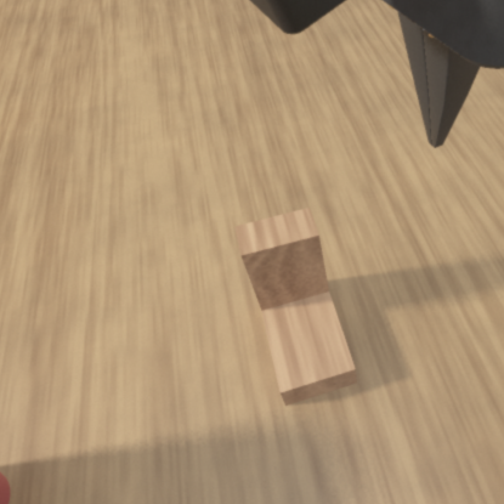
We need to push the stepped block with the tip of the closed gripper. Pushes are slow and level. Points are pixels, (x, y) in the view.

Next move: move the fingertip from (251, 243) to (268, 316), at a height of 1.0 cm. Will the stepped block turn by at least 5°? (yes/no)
yes
